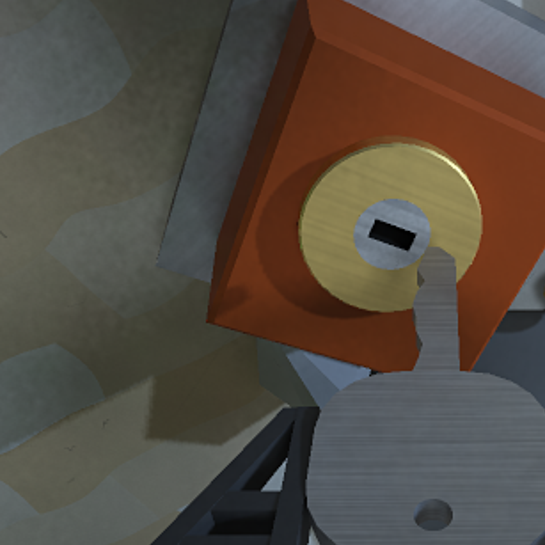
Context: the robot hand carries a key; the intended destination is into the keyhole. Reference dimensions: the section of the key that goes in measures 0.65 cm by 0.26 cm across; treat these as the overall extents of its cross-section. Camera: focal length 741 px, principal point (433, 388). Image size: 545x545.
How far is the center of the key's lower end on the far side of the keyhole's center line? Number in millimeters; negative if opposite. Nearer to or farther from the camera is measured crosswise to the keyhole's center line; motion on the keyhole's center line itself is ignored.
0
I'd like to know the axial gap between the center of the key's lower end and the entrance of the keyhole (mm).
10
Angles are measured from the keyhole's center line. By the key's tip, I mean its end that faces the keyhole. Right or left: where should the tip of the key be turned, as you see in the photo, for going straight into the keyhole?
left
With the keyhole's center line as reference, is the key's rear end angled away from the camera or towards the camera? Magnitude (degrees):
3° away
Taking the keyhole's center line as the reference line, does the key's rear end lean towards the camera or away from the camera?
Away
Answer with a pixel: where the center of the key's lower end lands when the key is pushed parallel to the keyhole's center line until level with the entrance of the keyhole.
(422, 223)
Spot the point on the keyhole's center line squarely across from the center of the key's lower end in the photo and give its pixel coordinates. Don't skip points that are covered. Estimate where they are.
(400, 266)
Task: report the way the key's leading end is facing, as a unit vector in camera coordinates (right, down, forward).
[0.00, -0.70, 0.72]
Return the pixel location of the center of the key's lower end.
(433, 254)
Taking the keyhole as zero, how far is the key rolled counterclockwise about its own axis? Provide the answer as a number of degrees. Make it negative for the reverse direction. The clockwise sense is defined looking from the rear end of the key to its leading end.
26
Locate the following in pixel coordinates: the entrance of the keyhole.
(392, 235)
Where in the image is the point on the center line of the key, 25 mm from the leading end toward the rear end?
(433, 366)
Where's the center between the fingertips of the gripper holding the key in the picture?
(433, 418)
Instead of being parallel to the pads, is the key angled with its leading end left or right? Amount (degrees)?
0°
